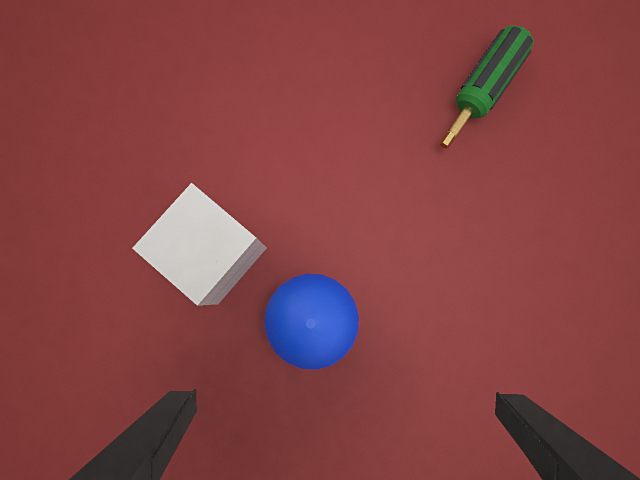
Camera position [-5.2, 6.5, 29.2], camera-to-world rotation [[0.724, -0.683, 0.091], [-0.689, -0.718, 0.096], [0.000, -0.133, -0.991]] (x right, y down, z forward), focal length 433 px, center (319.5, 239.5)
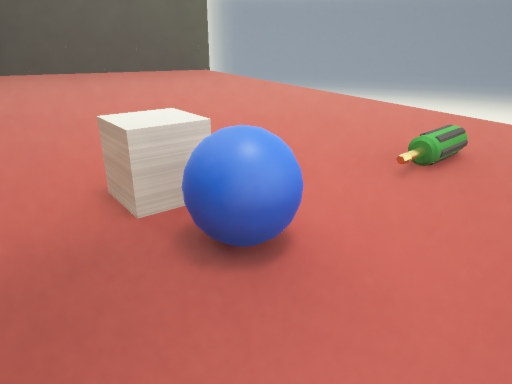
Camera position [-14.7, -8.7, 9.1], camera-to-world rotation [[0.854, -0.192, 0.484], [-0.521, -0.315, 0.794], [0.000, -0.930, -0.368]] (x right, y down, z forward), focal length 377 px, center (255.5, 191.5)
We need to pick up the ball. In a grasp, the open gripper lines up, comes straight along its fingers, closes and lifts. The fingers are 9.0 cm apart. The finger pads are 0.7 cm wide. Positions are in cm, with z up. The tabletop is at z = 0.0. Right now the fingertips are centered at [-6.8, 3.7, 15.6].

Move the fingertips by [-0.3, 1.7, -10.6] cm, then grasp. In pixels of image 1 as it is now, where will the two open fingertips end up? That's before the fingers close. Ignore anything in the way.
[226, 335] and [391, 337]

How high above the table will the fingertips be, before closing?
5.0 cm

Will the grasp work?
No.

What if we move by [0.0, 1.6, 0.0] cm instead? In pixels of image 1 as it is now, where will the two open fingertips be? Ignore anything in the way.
[161, 359] and [456, 362]

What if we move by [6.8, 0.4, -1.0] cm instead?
[348, 239] and [612, 242]
